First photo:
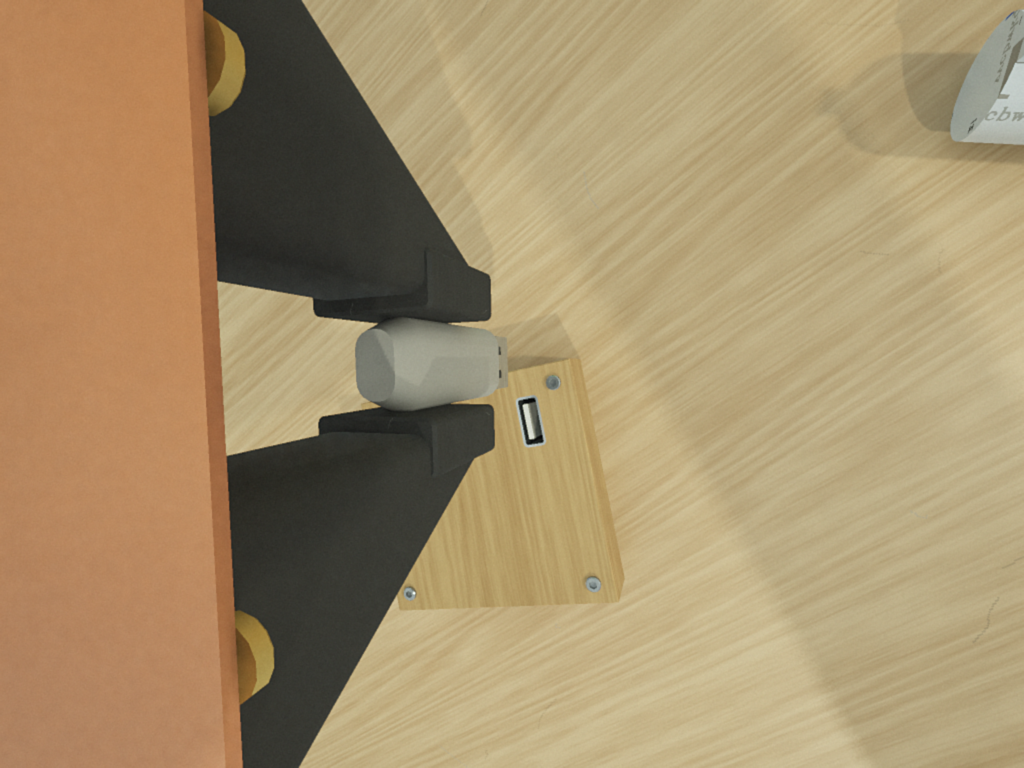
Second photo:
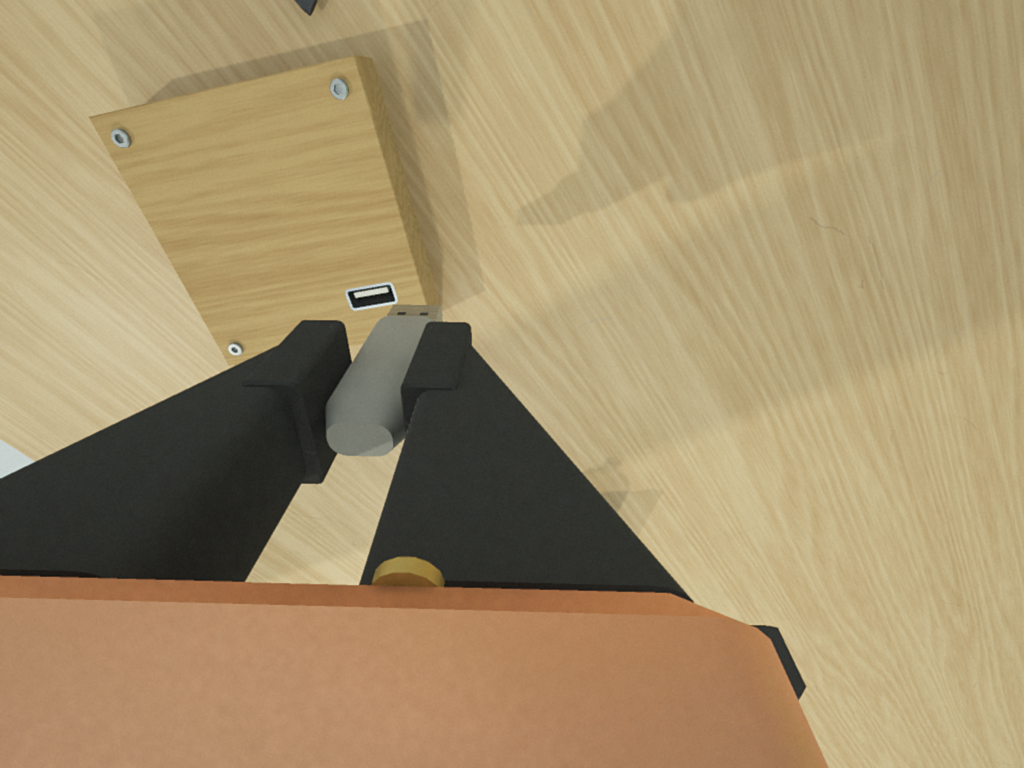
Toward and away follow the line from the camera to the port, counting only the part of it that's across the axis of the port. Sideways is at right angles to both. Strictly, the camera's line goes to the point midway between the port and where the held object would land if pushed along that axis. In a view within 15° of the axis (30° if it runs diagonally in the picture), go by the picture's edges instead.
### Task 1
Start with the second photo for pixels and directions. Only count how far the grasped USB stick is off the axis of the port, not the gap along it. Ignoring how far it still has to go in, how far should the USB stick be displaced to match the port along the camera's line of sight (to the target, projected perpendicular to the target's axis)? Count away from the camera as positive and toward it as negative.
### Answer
+10.8 mm
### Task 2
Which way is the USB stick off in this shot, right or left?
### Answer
It's off to the right.
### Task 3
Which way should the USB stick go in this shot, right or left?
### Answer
It should go left.
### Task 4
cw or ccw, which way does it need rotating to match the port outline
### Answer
ccw
